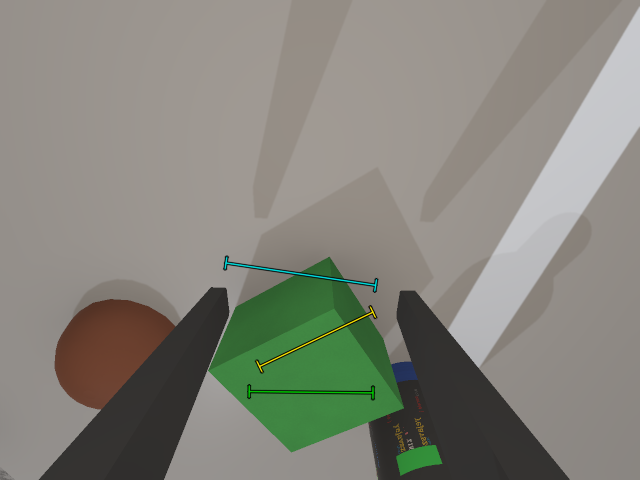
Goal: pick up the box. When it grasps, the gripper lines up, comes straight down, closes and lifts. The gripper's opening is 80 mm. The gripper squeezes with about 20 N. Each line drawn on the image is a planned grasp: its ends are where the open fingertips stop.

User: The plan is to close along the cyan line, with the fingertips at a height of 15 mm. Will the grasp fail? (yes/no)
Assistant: yes
